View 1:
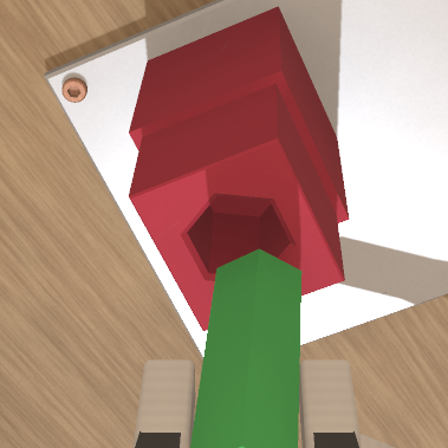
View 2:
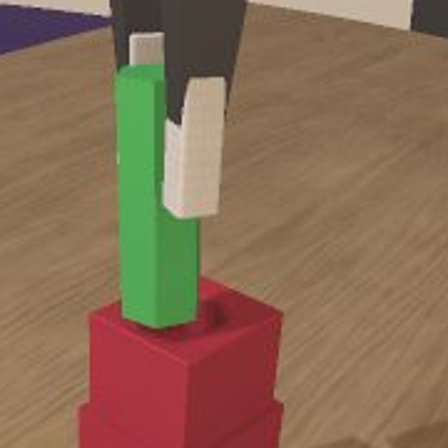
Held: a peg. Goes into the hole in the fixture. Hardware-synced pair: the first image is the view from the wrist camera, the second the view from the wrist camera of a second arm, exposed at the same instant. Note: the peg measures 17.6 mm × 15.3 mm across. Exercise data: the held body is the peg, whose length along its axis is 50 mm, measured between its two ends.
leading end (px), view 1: [259, 290]
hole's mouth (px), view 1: [238, 240]
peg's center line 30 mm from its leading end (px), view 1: [250, 399]
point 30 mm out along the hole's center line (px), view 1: [235, 338]
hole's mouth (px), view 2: [187, 311]
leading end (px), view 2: [161, 308]
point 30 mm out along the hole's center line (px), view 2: [193, 182]
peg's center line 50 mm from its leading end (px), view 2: [159, 73]
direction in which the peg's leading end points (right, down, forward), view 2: [0.02, 0.86, 0.52]
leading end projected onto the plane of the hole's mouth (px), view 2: [160, 325]
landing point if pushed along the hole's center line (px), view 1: [259, 277]
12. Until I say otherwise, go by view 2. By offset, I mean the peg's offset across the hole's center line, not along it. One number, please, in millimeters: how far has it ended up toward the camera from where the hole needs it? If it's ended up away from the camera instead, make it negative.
+6.8 mm
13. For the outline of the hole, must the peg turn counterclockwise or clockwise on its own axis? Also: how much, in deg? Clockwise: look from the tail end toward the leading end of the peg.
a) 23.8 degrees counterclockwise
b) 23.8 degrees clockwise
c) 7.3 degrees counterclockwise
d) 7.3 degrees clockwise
a
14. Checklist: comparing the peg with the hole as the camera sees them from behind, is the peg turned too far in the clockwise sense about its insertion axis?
Yes
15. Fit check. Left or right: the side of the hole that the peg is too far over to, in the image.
Left
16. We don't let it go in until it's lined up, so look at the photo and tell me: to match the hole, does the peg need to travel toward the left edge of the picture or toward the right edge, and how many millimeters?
Toward the right edge, 5.6 mm
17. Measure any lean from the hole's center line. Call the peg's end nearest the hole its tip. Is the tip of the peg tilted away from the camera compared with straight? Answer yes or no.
no
